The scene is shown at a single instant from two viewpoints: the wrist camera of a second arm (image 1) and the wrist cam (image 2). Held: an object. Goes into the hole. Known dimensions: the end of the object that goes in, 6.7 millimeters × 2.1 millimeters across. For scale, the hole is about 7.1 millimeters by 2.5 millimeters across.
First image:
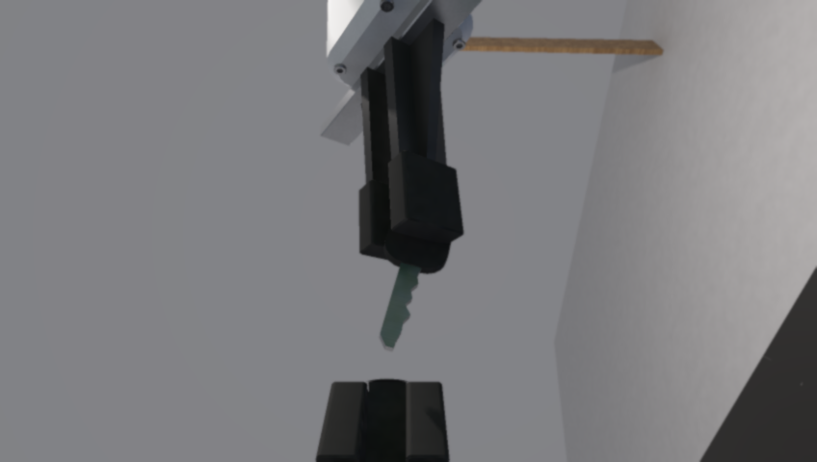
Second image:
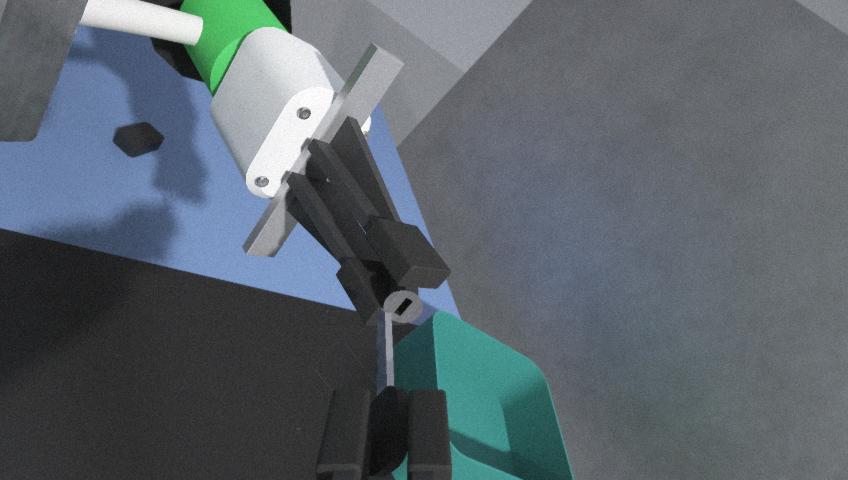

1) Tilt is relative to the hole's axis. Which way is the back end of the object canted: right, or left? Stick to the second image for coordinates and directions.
It's canted right.
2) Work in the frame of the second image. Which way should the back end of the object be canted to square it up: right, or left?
It should be canted left.
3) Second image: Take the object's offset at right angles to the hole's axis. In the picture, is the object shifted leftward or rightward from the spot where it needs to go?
It's shifted leftward.
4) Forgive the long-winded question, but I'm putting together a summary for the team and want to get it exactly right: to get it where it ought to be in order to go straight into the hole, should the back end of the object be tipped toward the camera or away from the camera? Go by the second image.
Toward
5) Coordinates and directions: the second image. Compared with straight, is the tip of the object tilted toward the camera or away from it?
The tip is tilted 17° toward the camera.
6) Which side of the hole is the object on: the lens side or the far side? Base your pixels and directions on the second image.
the lens side
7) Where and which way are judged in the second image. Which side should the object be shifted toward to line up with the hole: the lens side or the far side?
the far side
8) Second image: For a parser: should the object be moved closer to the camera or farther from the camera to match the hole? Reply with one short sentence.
It should be moved farther from the camera.
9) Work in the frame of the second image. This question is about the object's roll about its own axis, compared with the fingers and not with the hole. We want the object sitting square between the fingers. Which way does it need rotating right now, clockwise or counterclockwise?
It needs rotating counterclockwise, by 28°.
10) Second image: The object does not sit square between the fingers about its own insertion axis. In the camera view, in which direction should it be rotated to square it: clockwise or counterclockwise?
Counterclockwise
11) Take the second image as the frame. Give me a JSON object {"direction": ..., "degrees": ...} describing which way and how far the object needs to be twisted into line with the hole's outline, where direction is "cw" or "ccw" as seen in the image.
{"direction": "cw", "degrees": 7}
